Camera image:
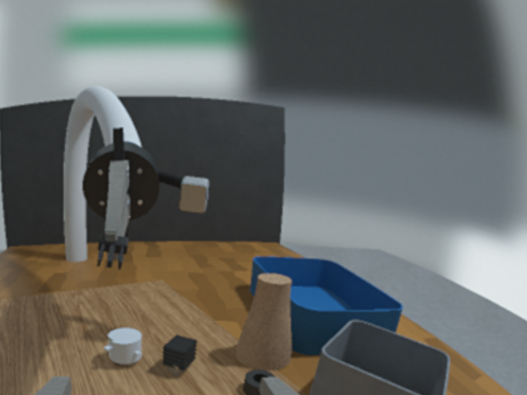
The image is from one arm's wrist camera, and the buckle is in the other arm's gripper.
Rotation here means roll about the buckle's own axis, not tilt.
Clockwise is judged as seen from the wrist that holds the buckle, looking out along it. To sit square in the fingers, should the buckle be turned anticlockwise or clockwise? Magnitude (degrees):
10 degrees clockwise
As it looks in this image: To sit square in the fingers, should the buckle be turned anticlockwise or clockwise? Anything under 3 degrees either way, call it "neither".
Anticlockwise
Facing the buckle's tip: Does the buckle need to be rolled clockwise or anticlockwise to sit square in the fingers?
Anticlockwise
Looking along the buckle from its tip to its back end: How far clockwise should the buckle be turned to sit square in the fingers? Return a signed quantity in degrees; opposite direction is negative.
-10
